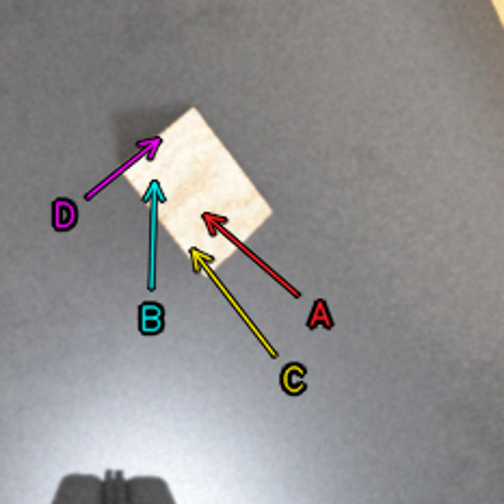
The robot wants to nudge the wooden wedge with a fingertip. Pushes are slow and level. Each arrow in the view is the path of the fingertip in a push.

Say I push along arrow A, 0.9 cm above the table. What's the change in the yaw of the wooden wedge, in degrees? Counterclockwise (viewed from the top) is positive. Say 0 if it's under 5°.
0
